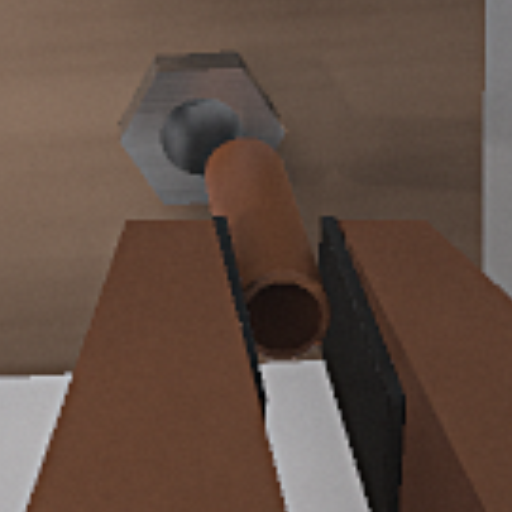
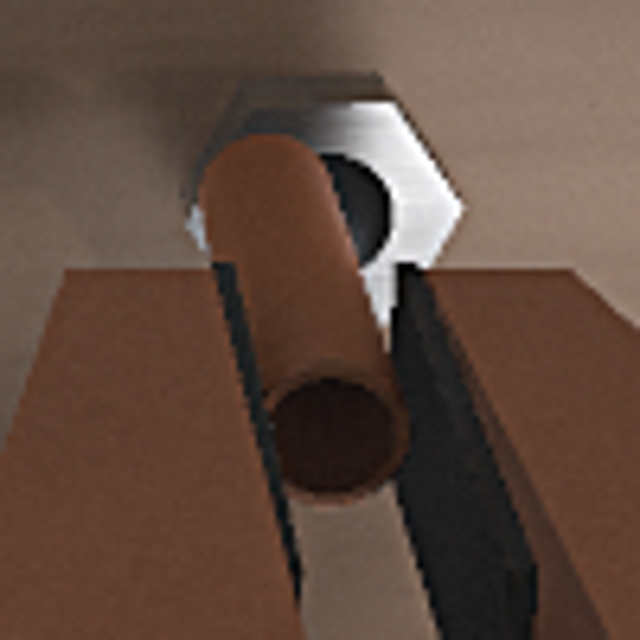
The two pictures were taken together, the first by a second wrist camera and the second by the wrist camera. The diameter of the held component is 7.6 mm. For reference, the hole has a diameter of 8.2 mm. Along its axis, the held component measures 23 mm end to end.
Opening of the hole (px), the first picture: [202, 137]
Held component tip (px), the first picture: [244, 174]
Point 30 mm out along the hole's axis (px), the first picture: [241, 324]
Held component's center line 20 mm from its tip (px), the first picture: [277, 296]
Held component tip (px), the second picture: [265, 195]
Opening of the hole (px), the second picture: [324, 217]
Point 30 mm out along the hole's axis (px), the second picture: [433, 559]
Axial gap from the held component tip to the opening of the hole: 2 mm
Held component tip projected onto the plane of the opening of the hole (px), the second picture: [259, 175]
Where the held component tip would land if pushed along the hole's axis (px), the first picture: [241, 162]
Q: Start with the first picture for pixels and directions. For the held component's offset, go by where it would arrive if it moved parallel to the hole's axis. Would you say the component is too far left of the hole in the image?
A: No
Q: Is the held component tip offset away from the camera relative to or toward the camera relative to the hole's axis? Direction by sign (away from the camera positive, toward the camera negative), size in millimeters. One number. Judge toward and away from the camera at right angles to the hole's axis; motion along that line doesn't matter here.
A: 4
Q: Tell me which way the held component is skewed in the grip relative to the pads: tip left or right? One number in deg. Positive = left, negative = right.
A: 0
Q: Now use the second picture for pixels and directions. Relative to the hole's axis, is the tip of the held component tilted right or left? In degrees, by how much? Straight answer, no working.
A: 0°
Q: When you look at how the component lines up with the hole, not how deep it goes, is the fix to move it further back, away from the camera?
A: Yes
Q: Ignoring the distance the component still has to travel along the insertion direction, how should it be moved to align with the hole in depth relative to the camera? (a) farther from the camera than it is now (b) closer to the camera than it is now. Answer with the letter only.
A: a
